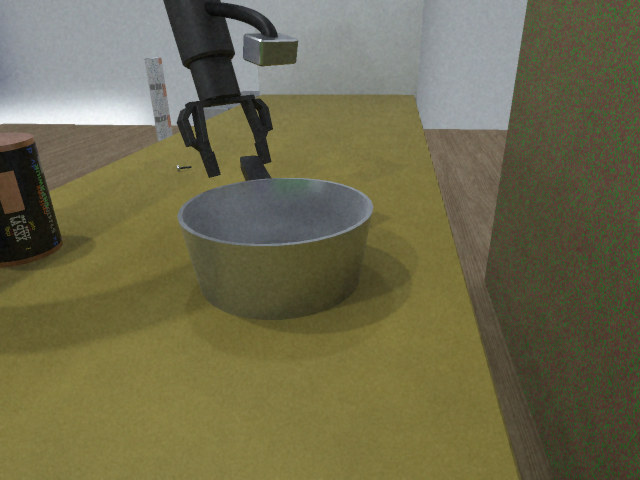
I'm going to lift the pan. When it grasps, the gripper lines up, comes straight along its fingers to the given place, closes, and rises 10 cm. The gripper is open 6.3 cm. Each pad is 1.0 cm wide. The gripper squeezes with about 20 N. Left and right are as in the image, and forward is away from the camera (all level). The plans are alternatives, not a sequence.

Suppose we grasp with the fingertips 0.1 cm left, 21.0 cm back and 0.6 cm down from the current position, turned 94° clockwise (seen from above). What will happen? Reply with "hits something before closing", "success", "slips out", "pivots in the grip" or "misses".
hits something before closing

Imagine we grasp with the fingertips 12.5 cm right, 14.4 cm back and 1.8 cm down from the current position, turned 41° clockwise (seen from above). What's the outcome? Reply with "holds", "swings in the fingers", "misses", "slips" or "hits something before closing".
swings in the fingers

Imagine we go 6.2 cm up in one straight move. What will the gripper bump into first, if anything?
Nothing

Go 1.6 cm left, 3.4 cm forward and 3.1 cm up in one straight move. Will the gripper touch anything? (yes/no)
no
